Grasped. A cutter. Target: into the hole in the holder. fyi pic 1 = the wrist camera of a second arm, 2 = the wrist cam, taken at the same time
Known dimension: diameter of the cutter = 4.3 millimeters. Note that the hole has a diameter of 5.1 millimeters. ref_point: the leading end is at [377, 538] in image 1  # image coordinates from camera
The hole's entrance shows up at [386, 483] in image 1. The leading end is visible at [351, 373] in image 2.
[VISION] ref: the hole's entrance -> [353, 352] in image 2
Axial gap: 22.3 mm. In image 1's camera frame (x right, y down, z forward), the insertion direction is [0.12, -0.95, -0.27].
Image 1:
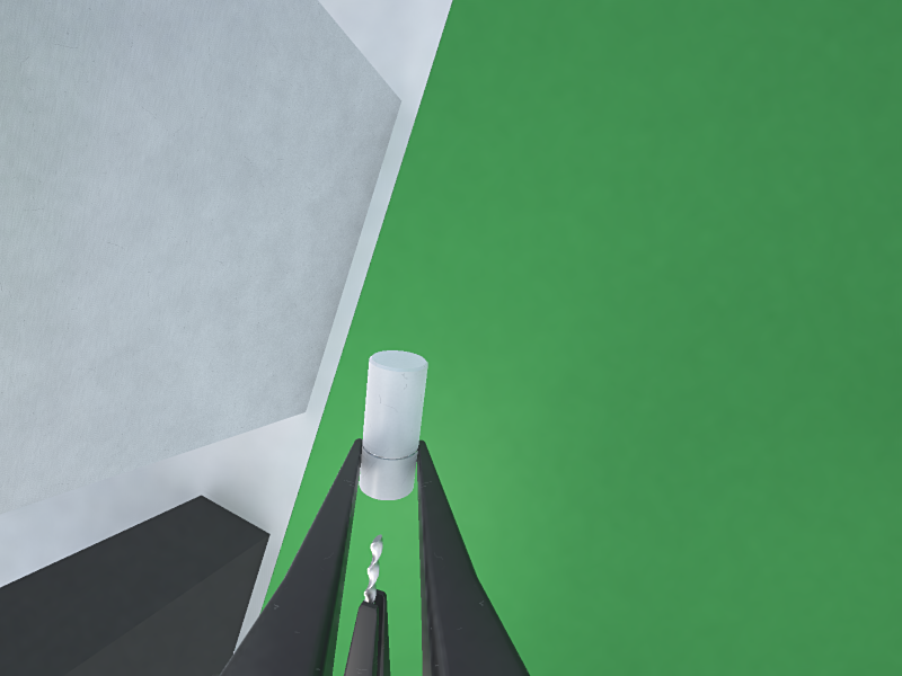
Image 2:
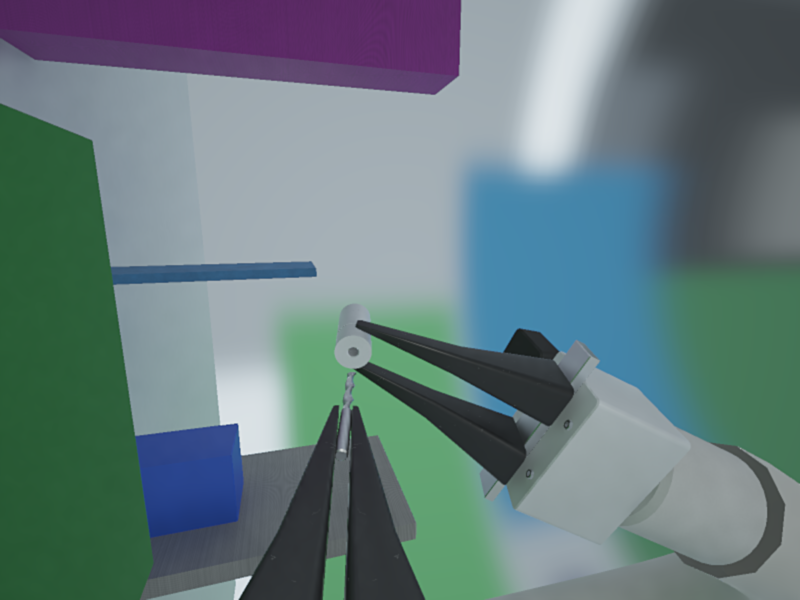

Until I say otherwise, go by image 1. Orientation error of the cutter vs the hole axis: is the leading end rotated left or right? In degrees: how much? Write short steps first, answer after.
Leading end at [377, 538]
20 mm back along its center line: [371, 582]
If it were straight, that would be at [373, 585]
The difference has a component of 1.9 px left
At about 2.83 px/mm, that's 1.9 / 2.83 = 0.7 mm
Its back end leans asin(0.7 / 20) = 2° that way, so its leading end points right
So: right, 2°
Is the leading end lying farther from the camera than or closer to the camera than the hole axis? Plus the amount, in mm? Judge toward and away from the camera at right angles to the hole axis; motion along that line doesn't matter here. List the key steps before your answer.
Image 1: leading end at [377, 538], hole at [386, 483]
Image 2: leading end at [351, 373], hole at [353, 352]
Let g be the gap along the axis, d the offset away from image 1's camera, and s the offset to the right in image 1
s ≈ -1.2 mm
In image 1 it looks 18.1 mm out along the axis: 0.83 g - 0.56 d = 18.1
In image 2 it looks -0.2 mm across the axis (right is positive): -0.94 d - 0.35 s = -0.2
Solving: g = 22.3 mm, d = 0.7 mm
So: farther, 0.7 mm
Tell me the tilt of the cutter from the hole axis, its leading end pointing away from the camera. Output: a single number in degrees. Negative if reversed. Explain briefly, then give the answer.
Leading end at [377, 538]
20 mm back along its center line: [371, 582]
If it were straight, that would be at [373, 585]
The difference has a component of 2.4 px farther from the camera
At about 2.25 px/mm, that's 2.4 / 2.25 = 1.1 mm
Its back end leans asin(1.1 / 20) = 3° that way, so its leading end points closer to the camera
So: -3
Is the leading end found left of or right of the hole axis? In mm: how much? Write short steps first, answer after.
Leading end at [377, 538], hole at [386, 483]
Gap along the axis ≈ 22.3 mm
Pushed straight in, it lands at [383, 482]
Its miss has a component of 3.6 px left
Scale that way ≈ 3.05 px/mm
Offset = 3.6 / 3.05 = 1.2 mm
So: left, 1.2 mm
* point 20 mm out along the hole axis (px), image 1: [381, 534]
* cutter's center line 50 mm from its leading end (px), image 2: [341, 449]
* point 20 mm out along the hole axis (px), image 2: [352, 373]
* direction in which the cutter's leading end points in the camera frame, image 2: [-0.05, -0.30, 0.95]
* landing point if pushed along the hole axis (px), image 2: [352, 349]
